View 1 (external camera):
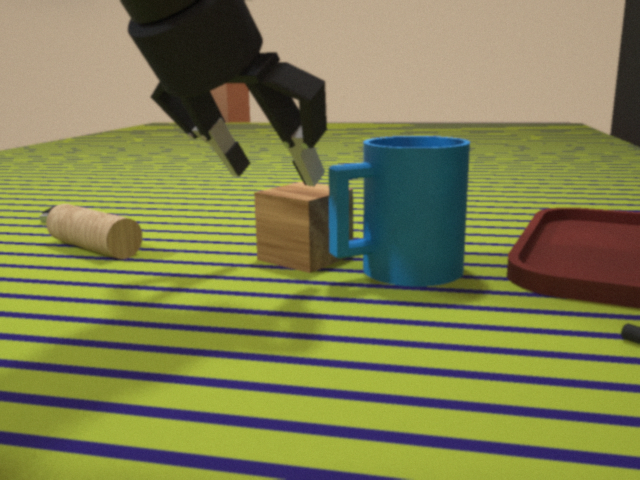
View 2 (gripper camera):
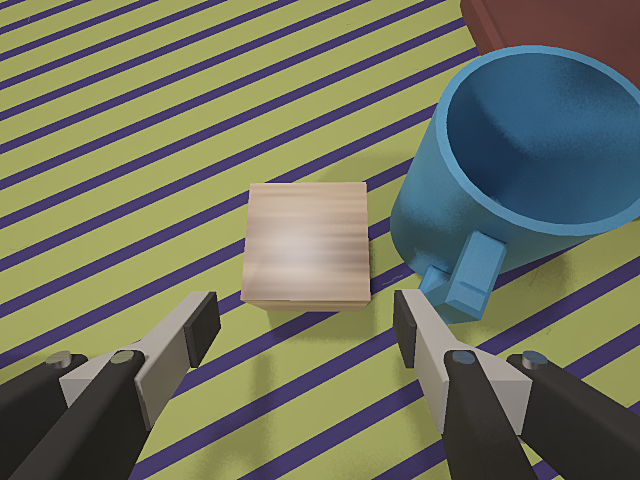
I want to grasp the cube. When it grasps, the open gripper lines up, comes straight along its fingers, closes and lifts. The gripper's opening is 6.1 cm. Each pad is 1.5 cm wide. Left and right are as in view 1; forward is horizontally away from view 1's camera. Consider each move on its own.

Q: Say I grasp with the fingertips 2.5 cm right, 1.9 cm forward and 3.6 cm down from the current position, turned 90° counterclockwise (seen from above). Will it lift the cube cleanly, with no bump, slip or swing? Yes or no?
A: No

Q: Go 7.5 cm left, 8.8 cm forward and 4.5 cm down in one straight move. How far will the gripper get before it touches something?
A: About 4.3 cm

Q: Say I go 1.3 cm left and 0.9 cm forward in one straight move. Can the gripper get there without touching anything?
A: Yes

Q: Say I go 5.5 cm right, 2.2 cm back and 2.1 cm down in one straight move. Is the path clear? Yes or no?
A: No

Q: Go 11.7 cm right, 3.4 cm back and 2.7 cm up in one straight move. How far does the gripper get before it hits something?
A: About 0.7 cm
